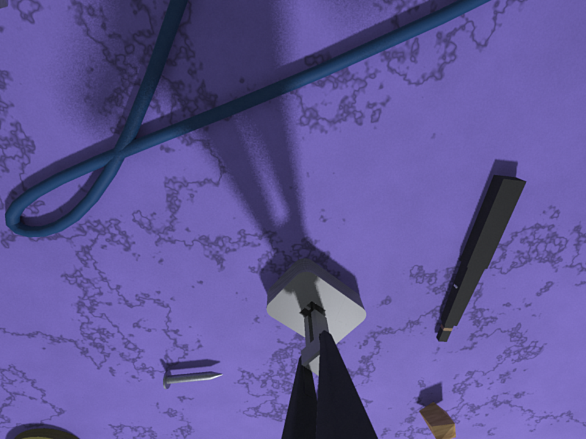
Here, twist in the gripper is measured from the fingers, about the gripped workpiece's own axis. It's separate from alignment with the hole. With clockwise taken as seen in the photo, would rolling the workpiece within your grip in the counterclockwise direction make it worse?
No
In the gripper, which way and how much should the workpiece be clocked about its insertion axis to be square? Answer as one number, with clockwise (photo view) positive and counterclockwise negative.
-8°
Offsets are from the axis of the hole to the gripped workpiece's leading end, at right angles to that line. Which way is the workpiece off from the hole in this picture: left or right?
right
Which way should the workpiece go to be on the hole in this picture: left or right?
left
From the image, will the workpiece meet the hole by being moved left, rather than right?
Yes
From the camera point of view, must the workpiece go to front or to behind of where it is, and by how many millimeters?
To front, 4 mm
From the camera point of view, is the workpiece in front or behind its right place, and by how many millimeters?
Behind, 4 mm
